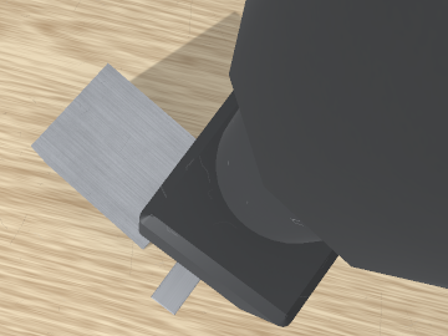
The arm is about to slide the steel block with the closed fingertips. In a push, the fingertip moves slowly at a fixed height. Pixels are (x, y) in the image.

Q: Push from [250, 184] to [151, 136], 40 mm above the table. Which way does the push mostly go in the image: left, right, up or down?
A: left

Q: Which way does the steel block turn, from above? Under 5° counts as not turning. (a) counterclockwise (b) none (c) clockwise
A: a
